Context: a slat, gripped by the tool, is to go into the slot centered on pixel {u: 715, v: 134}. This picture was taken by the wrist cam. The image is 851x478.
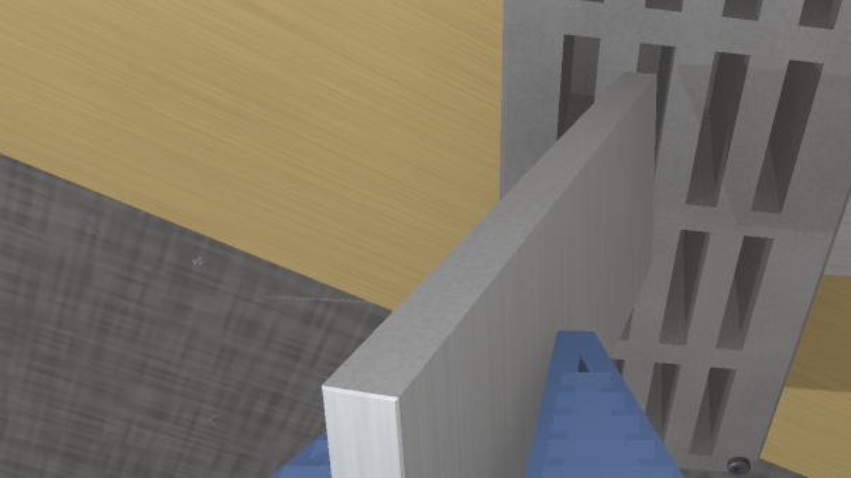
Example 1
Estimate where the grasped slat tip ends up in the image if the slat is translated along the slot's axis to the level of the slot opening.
(640, 127)
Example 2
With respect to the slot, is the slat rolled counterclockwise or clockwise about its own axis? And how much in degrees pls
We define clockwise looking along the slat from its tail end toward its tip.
Counterclockwise, 8°
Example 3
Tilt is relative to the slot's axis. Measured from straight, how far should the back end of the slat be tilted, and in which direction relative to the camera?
18°, away from the camera
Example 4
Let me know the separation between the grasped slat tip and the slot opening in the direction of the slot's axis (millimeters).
13 mm
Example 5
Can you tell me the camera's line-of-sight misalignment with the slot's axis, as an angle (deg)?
37°
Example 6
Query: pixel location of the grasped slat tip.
(638, 170)
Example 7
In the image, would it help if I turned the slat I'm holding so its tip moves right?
No
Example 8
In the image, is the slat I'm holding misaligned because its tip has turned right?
Yes
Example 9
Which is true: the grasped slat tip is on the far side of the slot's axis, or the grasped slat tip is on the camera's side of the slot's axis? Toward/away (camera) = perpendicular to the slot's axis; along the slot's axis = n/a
Camera's side
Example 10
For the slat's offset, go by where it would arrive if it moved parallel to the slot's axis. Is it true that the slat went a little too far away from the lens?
No
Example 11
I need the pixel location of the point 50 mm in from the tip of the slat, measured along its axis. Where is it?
(543, 326)
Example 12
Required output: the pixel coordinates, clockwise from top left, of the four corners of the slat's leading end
(624, 71), (657, 73), (652, 264), (621, 260)
